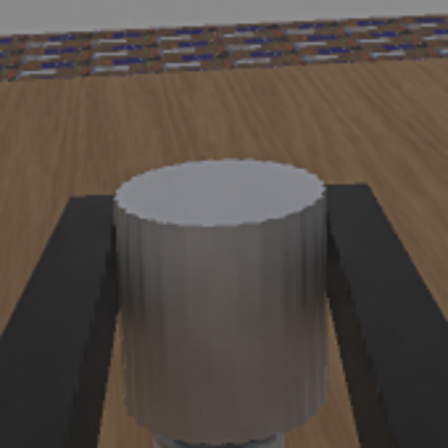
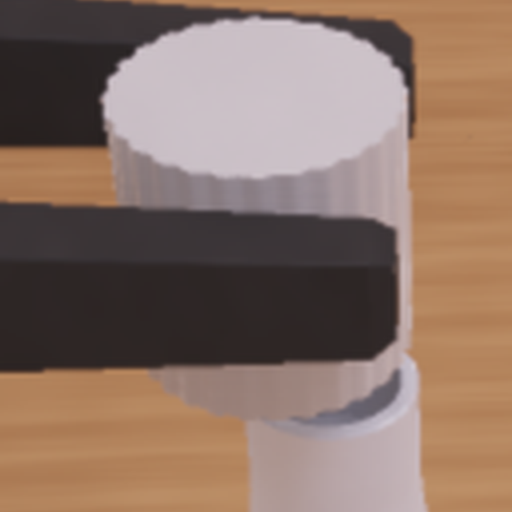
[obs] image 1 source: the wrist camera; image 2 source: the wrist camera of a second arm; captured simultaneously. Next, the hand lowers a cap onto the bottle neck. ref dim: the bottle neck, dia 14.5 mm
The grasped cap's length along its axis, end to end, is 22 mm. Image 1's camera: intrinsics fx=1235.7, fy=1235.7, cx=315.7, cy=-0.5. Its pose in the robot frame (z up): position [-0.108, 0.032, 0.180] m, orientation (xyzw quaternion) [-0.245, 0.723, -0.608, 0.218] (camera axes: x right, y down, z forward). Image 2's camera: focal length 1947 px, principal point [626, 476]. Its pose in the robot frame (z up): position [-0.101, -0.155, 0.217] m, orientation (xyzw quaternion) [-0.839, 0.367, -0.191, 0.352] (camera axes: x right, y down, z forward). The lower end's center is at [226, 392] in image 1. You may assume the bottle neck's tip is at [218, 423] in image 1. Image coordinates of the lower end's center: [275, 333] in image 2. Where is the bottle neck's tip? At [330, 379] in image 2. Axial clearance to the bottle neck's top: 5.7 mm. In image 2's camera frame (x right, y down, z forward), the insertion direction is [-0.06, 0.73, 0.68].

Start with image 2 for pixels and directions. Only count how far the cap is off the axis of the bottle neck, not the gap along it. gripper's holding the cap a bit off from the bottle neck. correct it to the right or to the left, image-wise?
to the right

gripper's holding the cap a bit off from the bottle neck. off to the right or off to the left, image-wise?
to the left

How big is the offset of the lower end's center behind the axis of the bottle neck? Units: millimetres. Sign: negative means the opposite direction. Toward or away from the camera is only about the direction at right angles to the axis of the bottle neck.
-0.5

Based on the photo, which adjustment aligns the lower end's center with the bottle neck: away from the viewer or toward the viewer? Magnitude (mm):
0.5 mm away

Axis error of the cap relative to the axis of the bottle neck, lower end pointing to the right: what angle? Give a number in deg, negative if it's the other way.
0.0
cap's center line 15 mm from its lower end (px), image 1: [222, 258]
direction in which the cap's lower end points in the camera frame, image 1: [0.02, 0.99, 0.17]
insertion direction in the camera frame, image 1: [0.02, 0.99, 0.17]
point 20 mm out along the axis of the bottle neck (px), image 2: [319, 179]
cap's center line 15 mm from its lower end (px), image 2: [263, 178]
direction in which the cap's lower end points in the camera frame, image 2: [-0.06, 0.73, 0.68]
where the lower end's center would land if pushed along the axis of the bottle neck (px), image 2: [279, 386]
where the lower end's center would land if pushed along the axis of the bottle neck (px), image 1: [228, 441]
